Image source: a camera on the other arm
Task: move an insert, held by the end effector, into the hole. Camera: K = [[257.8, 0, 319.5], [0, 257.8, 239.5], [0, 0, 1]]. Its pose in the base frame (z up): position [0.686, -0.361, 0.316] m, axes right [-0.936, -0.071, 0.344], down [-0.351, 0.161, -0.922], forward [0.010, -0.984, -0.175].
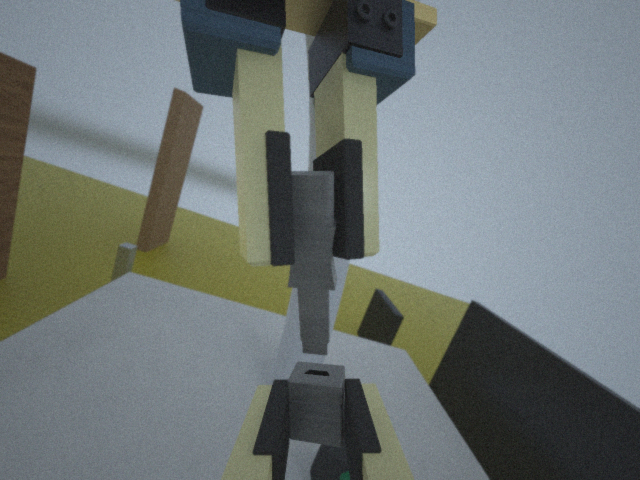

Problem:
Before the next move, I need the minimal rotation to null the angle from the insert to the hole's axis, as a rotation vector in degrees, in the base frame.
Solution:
[16, 2, -6]

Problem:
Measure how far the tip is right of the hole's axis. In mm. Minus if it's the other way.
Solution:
-1

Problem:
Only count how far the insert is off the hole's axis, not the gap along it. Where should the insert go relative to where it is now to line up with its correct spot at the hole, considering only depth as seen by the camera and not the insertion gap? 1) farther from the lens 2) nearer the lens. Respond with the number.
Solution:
1

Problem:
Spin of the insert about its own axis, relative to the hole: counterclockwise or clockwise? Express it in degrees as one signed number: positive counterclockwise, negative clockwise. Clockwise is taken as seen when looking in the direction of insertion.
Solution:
+3

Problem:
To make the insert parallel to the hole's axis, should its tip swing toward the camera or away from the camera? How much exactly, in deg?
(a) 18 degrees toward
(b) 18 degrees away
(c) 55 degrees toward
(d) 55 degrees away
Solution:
a

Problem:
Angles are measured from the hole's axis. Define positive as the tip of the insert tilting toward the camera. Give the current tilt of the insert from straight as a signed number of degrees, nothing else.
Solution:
-18

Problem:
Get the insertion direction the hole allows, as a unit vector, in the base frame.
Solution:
[-0.37, 0.06, -0.93]

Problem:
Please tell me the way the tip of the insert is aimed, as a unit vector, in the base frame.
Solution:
[-0.34, -0.24, -0.91]

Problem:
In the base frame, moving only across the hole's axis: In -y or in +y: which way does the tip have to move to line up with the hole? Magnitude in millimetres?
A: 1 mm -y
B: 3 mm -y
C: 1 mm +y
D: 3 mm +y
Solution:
B
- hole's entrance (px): [317, 372]
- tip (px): [315, 352]
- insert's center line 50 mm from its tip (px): [311, 222]
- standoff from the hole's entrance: 10 mm
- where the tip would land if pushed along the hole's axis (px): [316, 377]
